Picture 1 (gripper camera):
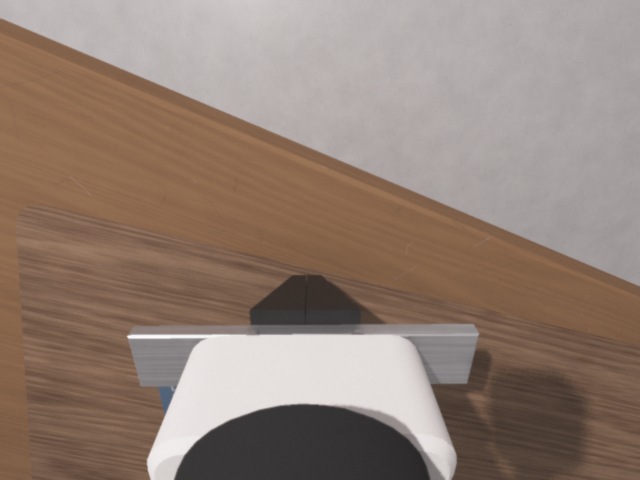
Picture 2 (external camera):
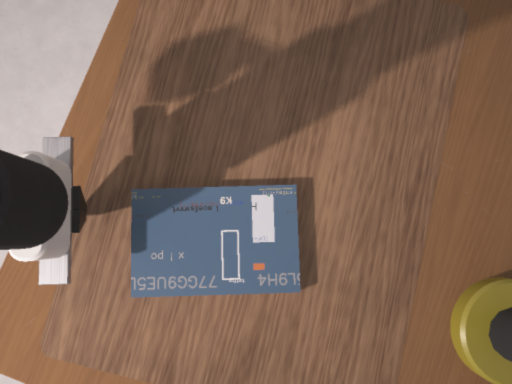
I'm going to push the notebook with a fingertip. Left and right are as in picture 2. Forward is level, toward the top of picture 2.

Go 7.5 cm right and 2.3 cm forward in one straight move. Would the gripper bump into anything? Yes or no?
Yes
